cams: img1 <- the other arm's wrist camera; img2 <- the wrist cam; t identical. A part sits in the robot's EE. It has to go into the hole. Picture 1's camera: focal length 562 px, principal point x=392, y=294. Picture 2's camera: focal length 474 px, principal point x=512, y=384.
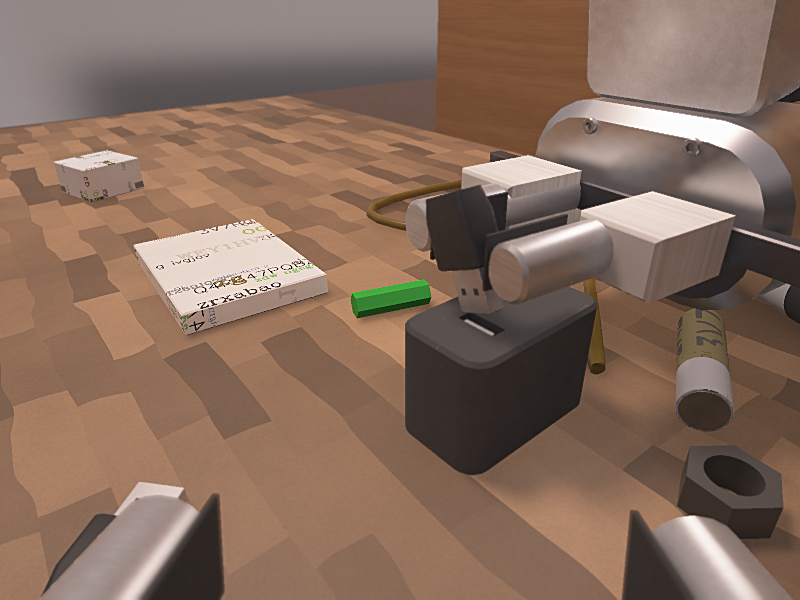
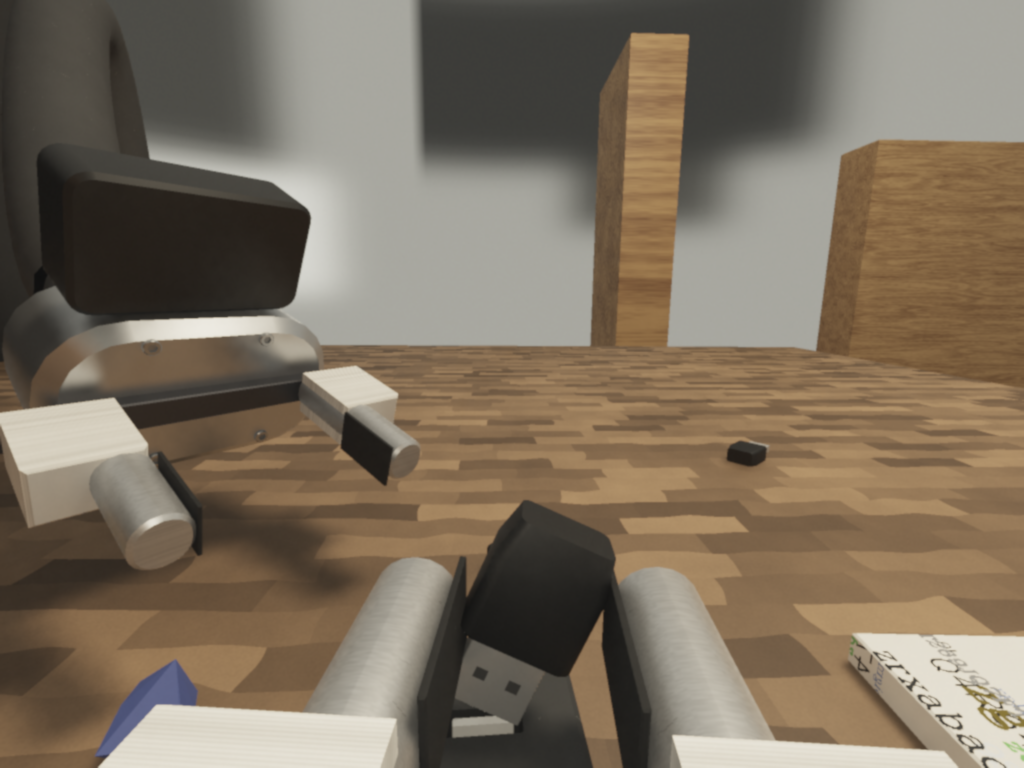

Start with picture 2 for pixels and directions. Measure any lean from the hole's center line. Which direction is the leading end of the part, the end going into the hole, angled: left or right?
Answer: left
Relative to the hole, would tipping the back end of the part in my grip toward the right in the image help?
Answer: No
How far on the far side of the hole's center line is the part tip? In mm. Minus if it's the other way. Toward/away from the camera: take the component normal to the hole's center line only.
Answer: 0.1
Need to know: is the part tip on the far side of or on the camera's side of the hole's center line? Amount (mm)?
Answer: far side, 0.1 mm
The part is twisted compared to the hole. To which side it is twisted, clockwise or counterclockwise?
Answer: Clockwise
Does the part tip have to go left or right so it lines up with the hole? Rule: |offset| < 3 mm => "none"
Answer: none
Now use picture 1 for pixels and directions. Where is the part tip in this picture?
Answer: x=482, y=310
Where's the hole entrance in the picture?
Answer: x=481, y=323
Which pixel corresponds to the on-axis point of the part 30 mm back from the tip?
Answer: x=453, y=195
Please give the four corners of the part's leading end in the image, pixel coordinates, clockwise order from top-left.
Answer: x=461, y=312, x=475, y=307, x=503, y=308, x=489, y=314
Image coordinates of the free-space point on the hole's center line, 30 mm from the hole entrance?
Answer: x=489, y=213
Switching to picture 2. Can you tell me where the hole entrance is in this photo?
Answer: x=483, y=721
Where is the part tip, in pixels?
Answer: x=482, y=699
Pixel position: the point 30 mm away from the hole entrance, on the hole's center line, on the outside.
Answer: x=482, y=545
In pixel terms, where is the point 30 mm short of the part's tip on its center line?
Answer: x=565, y=533
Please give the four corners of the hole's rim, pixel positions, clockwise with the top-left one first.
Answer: x=444, y=710, x=520, y=705, x=524, y=732, x=442, y=738
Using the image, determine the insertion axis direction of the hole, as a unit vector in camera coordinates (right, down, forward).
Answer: [-0.01, 0.98, 0.19]
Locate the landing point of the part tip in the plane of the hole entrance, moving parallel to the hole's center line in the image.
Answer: x=483, y=720
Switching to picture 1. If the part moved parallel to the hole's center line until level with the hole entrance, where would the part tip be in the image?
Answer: x=481, y=323
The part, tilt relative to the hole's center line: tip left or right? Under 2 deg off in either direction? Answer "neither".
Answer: right
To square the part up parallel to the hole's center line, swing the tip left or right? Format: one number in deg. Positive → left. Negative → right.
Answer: 18
